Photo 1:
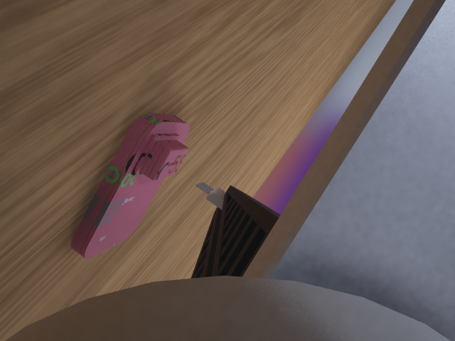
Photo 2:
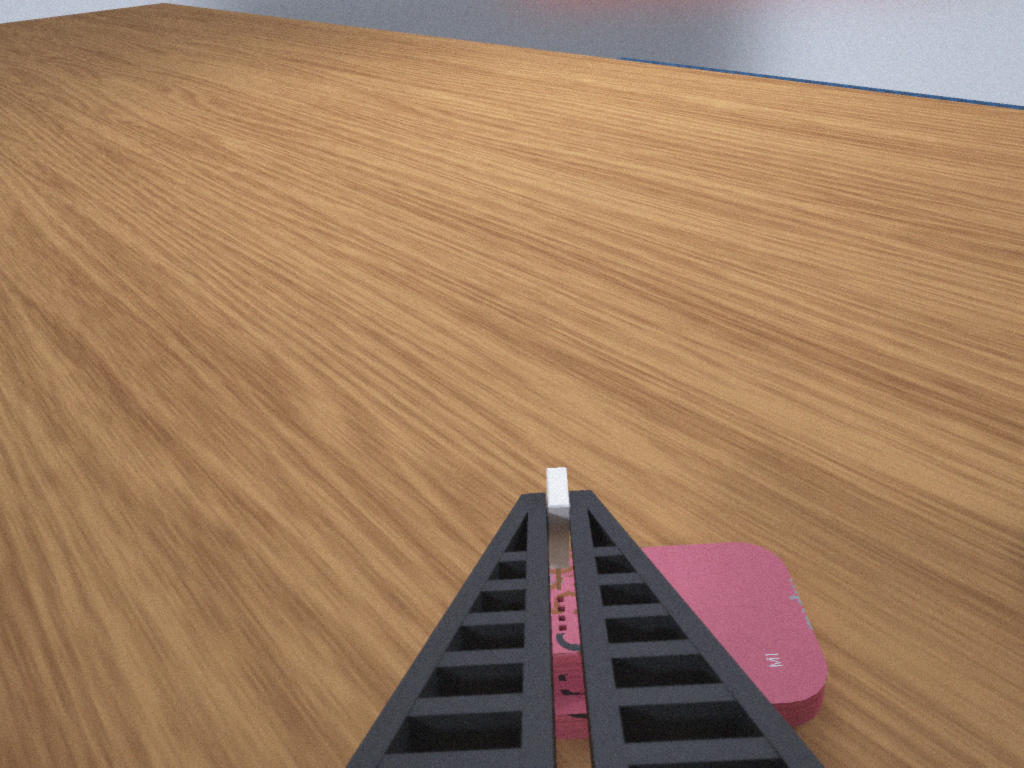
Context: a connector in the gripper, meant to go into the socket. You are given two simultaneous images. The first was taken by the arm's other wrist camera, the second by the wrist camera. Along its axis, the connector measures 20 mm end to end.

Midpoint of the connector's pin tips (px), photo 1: (199, 183)
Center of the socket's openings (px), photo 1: (172, 163)
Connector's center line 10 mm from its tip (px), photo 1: (220, 198)
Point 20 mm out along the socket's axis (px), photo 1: (214, 191)
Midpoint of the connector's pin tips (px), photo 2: (557, 573)
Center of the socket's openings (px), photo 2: (561, 613)
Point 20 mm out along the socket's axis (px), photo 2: (557, 533)
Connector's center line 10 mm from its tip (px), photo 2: (557, 530)
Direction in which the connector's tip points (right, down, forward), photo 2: [0.03, 0.87, 0.50]
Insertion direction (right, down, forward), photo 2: [0.07, 0.87, 0.49]
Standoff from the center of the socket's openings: 14.2 mm
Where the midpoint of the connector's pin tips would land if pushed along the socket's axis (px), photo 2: (560, 629)
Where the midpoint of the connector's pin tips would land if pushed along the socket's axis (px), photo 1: (169, 163)
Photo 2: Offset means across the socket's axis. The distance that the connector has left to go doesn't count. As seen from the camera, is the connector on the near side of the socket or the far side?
near
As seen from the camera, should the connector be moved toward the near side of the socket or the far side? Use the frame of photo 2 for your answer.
far
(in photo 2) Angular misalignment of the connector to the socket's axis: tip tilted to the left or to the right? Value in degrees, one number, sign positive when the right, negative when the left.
-2
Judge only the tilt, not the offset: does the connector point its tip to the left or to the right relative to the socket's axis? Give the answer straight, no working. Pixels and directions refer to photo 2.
Left
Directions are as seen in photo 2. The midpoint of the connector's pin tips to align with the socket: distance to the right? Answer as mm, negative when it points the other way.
0.3
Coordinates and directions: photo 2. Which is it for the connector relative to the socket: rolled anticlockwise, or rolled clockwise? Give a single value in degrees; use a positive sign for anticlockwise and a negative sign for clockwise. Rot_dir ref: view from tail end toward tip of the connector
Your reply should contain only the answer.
-1
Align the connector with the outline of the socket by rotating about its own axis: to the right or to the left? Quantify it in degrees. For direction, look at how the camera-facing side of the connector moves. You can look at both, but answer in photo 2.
1° right
